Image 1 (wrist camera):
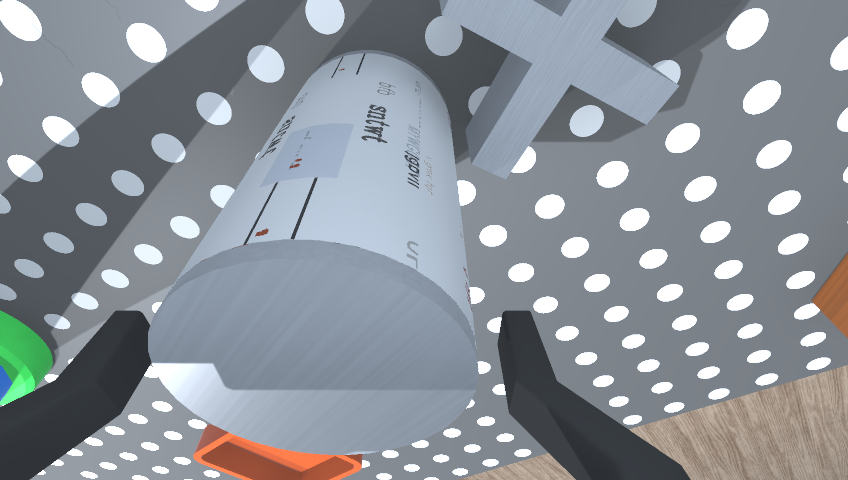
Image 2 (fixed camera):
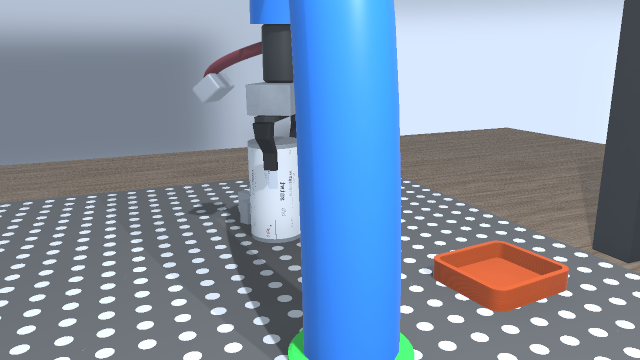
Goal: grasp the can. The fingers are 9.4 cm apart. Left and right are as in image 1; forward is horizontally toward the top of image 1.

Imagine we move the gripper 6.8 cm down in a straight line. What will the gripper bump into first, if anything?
The can
